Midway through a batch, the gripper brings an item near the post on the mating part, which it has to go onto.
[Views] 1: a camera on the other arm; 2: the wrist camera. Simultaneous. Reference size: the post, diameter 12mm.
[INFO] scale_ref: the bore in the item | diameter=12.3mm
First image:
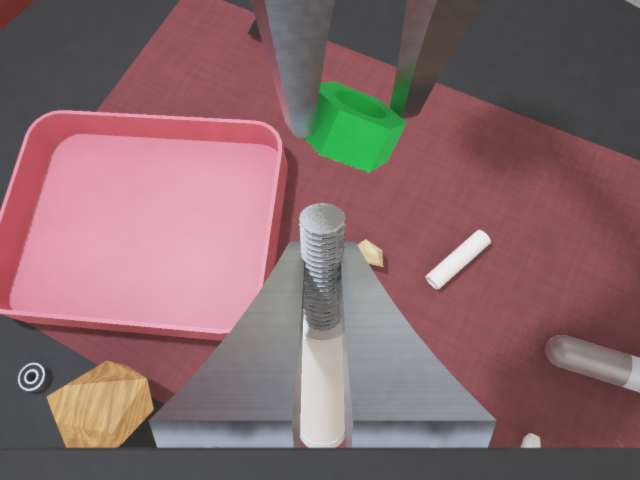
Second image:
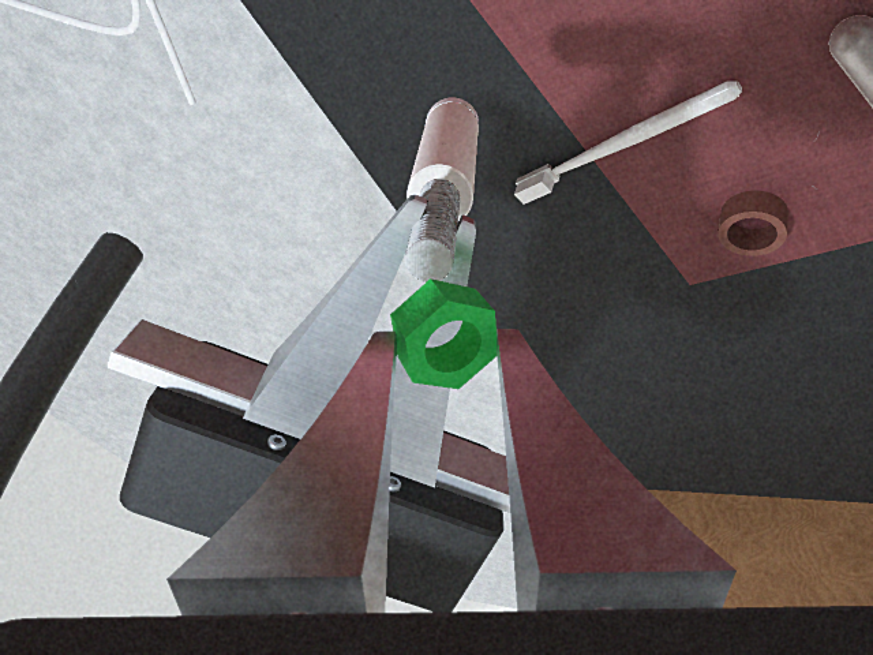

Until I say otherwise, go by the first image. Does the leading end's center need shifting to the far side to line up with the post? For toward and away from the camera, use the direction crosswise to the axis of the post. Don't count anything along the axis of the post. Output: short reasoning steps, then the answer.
The first image: leading end at (341, 146), post at (322, 216)
The second image: leading end at (436, 322), post at (428, 261)
Let g be the gap along the axis, d the offset away from the first image's camera, and s the offset to the right in the first image
s ≈ 4.3 mm
In the first image it looks 15.5 mm out along the axis: 0.76 g + 0.65 d - 0.01 s = 15.5
In the second image it looks 12.5 mm out along the axis: 0.46 g - 0.85 d + 0.24 s = 12.5
Solving: g = 21.9 mm, d = -1.7 mm
Final answer: Yes
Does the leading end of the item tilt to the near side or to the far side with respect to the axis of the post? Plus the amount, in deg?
Near side, 11°
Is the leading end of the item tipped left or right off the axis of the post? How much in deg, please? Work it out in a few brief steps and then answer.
Leading end at (341, 146)
10 mm back along its center line: (360, 104)
If it were straight, that would be at (342, 105)
The difference has a component of 17.7 px right
At about 4.77 px/mm, that's 17.7 / 4.77 = 3.7 mm
Its rear end leans asin(3.7 / 10) = 22° that way, so its leading end points left
Final answer: Left, 22°
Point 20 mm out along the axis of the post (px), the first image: (322, 149)
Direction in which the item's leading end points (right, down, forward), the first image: [-0.37, 0.78, 0.50]
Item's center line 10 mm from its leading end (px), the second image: (453, 346)
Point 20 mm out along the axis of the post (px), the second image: (421, 304)
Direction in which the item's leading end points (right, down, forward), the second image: [-0.35, -0.50, 0.79]
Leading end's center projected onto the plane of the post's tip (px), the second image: (442, 274)
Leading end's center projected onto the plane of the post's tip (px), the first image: (339, 221)
